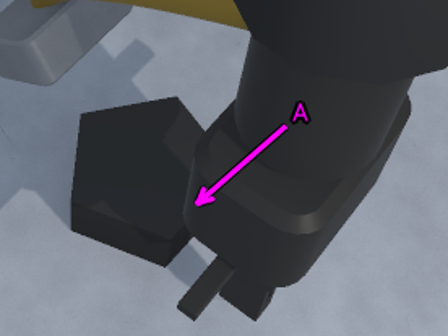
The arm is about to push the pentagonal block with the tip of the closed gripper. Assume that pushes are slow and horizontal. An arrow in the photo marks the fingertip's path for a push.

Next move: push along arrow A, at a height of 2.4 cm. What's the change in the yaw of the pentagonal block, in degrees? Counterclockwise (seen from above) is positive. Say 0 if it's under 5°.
-28
